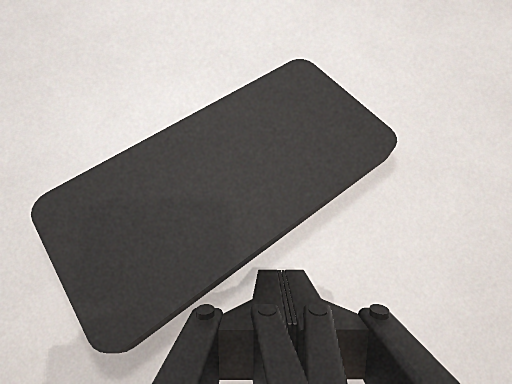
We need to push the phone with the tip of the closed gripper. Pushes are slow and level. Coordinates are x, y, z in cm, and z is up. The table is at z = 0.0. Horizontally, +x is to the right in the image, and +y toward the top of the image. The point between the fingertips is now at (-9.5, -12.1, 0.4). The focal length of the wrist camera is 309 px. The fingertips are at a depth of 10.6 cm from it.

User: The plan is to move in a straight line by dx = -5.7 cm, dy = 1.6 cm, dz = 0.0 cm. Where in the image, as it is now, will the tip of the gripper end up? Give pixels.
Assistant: (123, 243)

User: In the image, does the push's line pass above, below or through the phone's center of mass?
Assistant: Below it

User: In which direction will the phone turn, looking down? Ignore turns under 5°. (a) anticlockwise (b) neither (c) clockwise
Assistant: c
